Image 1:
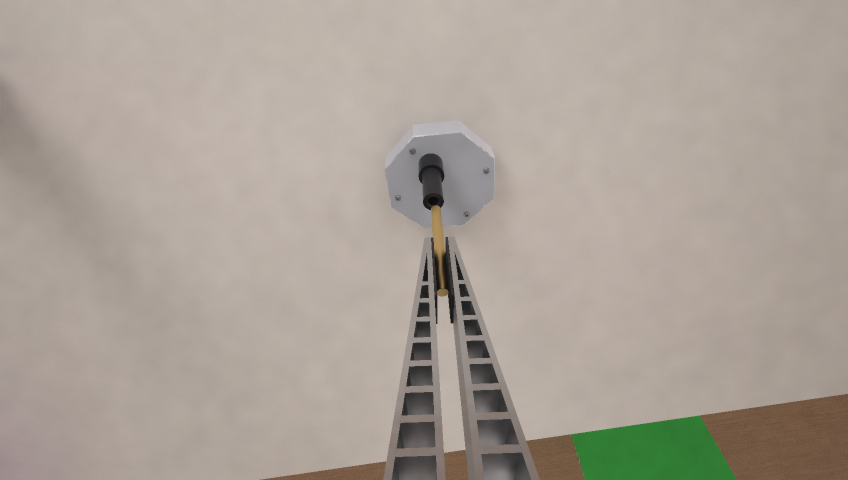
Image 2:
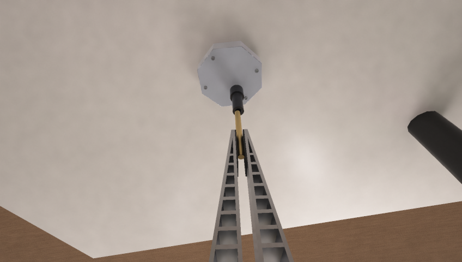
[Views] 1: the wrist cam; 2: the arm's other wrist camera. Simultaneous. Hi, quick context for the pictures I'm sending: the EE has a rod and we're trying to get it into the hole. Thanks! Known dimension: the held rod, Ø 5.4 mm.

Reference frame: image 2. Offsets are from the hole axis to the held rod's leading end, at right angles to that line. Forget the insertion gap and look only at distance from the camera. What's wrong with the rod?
Too close to the camera.

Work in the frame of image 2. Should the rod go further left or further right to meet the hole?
right

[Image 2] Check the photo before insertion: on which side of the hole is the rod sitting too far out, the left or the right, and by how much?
The left, 1 mm
